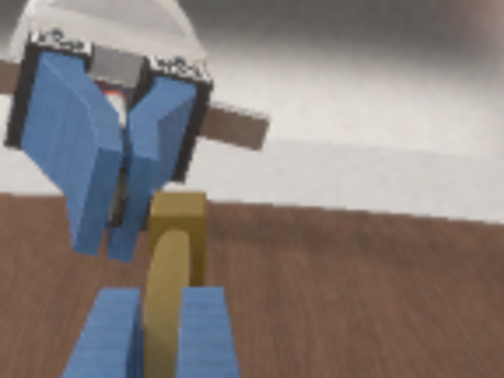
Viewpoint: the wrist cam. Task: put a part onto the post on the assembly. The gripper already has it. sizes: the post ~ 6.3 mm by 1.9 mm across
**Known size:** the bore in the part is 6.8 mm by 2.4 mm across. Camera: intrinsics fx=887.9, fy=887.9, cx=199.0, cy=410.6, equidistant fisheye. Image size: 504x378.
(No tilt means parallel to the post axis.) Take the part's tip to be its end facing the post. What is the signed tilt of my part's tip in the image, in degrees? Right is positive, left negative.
7.0°

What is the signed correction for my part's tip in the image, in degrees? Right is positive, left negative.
-7.0°

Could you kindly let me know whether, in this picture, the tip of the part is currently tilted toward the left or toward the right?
The tip is tilted toward the right.

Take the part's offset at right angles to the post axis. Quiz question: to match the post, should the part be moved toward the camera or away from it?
Toward it

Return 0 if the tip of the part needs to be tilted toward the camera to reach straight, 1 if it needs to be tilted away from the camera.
0

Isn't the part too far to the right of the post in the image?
Yes

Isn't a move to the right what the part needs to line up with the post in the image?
No

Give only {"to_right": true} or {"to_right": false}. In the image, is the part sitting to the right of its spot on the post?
{"to_right": true}

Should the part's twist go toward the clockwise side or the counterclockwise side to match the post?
clockwise

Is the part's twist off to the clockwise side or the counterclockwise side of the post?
counterclockwise

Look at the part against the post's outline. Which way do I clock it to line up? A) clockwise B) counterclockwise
A
